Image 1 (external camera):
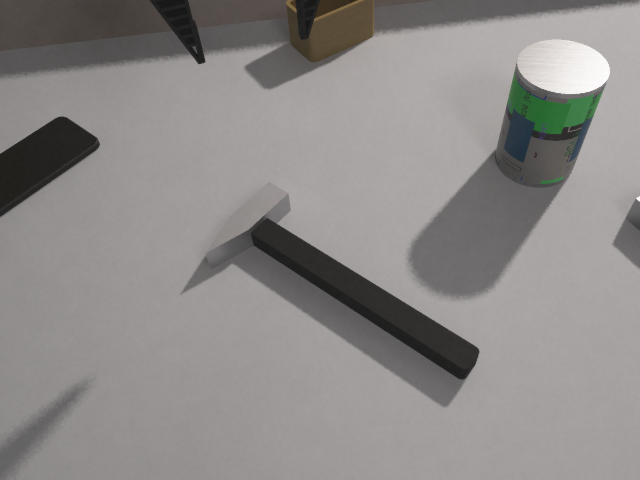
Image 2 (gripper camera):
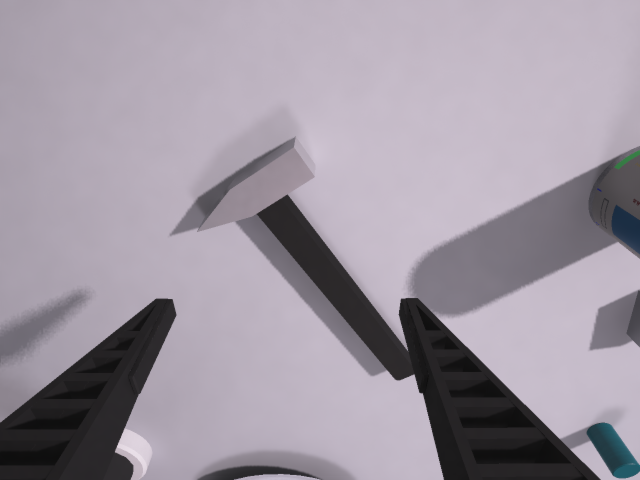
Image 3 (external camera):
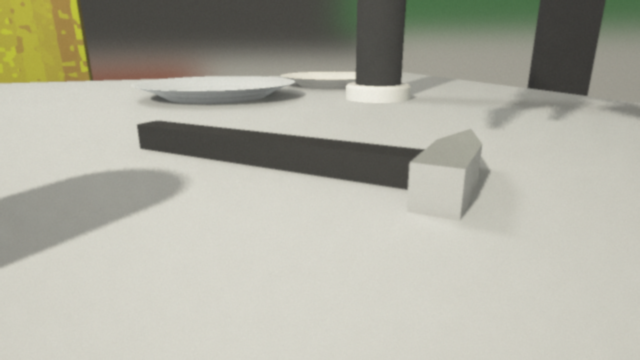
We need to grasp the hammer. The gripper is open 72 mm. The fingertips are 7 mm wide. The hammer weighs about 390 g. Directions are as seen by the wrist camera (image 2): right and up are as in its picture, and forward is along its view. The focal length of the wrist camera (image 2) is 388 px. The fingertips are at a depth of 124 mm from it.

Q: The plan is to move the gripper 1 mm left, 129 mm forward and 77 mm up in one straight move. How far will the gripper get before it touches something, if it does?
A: All the way
